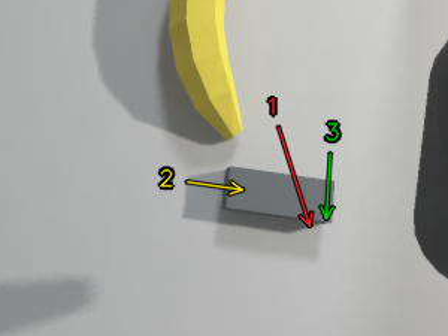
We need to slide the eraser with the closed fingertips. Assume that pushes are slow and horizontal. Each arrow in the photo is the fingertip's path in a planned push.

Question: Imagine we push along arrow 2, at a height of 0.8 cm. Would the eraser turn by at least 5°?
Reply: No.
